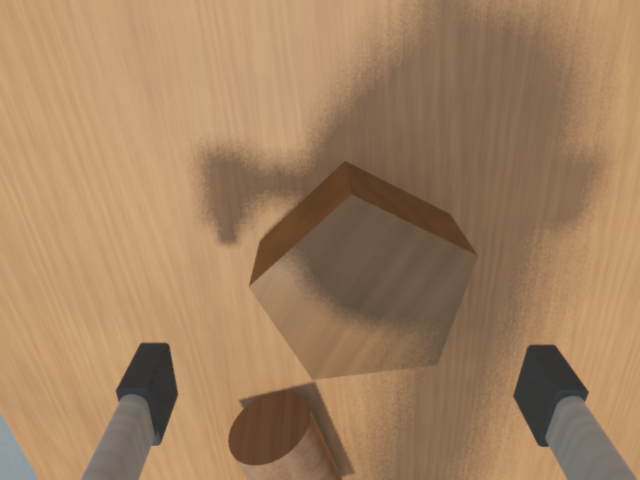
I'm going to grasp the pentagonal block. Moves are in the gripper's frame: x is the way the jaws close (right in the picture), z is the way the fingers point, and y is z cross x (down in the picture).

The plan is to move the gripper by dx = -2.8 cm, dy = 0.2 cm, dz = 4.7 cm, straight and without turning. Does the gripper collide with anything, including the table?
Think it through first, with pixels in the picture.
Path of the gripper's tip: (348, 370) to (263, 283)
Height above the table: 7.5 cm to 2.8 cm
After 4.7 cm, a finger hits the pentagonal block at (404, 315).
Answer: Yes

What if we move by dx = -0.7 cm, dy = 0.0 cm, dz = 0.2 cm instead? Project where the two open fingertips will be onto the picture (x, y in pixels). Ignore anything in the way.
(153, 363) and (492, 364)

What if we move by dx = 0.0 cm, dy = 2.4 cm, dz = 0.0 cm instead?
(185, 430) and (501, 431)

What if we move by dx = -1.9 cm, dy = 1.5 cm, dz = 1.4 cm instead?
(132, 374) and (431, 376)

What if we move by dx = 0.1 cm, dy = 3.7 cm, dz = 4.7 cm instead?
(221, 354) and (454, 356)

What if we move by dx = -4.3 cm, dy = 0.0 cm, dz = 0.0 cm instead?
(16, 368) and (364, 370)
